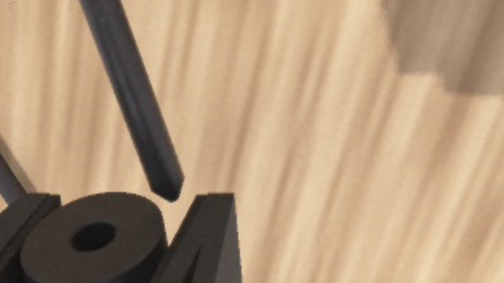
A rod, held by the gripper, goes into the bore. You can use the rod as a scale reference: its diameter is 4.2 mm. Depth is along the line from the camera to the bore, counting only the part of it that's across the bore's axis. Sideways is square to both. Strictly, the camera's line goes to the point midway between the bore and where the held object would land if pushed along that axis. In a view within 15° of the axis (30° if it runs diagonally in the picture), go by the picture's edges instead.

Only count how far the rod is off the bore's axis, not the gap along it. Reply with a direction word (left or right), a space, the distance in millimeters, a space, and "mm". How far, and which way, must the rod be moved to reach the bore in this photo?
left 9.5 mm
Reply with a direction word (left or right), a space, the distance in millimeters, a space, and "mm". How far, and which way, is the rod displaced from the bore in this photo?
right 9.5 mm
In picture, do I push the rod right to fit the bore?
No
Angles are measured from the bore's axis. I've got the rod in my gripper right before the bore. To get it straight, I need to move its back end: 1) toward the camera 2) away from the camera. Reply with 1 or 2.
1
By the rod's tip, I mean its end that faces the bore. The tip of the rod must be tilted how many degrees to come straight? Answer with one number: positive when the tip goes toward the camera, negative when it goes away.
-8°
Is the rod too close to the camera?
No.
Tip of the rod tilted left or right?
Right
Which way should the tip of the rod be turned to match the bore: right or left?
Left
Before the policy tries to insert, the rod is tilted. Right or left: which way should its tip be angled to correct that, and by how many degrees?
Left, 8 degrees
